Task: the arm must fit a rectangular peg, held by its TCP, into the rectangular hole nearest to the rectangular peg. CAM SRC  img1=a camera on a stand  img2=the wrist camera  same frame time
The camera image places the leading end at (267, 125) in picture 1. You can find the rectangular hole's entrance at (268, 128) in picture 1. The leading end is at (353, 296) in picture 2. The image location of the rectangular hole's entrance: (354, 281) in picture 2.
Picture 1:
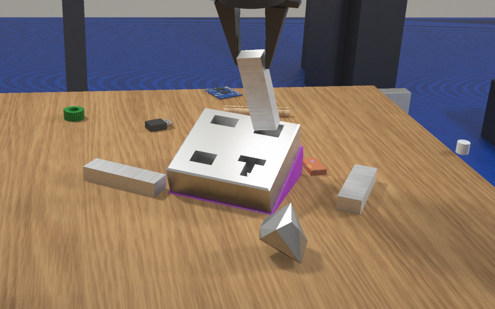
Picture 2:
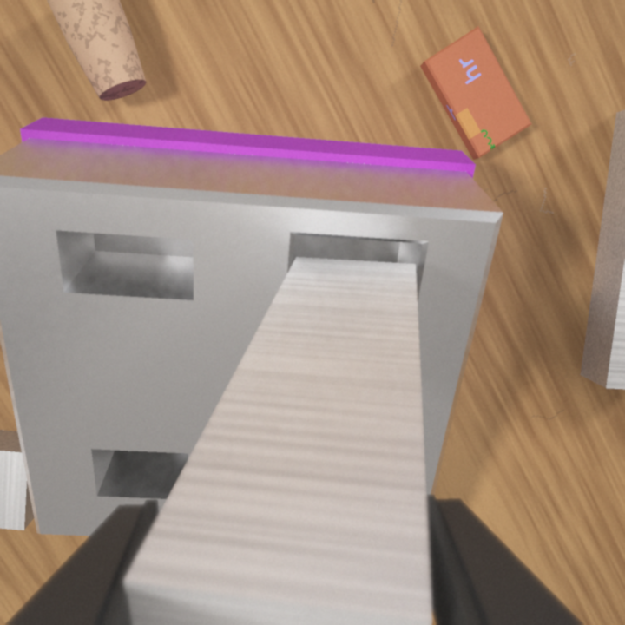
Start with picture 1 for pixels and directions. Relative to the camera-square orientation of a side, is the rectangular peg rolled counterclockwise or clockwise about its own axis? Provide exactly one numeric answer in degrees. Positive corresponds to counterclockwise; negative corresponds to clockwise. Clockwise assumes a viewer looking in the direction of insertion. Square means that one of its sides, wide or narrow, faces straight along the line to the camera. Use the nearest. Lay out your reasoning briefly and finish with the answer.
Across its leading end, its midline runs from (255, 126) to (278, 125)
Square to the camera, that would run from (255, 128) to (278, 123)
So it's rolled about 22° clockwise
Answer: -22
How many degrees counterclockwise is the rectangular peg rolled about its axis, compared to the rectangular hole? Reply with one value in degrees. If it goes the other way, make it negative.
4
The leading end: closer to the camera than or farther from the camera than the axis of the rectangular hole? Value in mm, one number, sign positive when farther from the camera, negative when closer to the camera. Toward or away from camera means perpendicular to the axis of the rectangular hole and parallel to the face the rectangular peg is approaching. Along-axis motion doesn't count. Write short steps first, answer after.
Picture 1: leading end at (267, 125), rectangular hole at (268, 128)
Picture 2: leading end at (353, 296), rectangular hole at (354, 281)
Let g be the gap along the axis, d the offset away from picture 1's camera, and s the offset to the right in picture 1
s ≈ -0.8 mm
In picture 1 it looks 3.0 mm out along the axis: 0.76 g + 0.65 d = 3.0
In picture 2 it looks 3.0 mm out along the axis: 0.44 g - 0.89 d - 0.07 s = 3.0
Solving: g = 4.8 mm, d = -1.0 mm
Answer: -1.0
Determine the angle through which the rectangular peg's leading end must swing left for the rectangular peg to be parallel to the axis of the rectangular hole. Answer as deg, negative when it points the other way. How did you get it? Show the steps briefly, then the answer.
Leading end at (267, 125)
50 mm back along its center line: (257, 82)
If it were straight, that would be at (264, 85)
The difference has a component of 7.1 px left
At about 1.06 px/mm, that's 7.1 / 1.06 = 6.7 mm
Its tail end leans asin(6.7 / 50) = 8° that way, so its leading end points right
Answer: 8
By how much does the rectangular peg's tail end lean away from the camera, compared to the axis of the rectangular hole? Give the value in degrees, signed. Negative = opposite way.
8
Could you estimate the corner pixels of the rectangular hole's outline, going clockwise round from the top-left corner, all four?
(258, 121), (283, 125), (277, 136), (252, 132)
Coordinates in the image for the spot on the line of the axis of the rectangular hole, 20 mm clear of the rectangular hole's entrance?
(267, 113)
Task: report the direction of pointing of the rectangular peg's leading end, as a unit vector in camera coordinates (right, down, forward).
[0.21, 0.81, 0.56]
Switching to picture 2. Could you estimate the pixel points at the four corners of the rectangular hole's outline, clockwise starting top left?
(294, 236), (423, 245), (409, 322), (289, 315)
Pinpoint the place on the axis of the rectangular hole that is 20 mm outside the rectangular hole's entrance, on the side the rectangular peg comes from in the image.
(364, 330)
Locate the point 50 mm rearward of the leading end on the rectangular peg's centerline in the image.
(322, 444)
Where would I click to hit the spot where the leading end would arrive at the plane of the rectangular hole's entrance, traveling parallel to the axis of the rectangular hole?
(351, 286)
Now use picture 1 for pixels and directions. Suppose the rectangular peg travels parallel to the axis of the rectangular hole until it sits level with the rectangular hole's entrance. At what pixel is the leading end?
(267, 129)
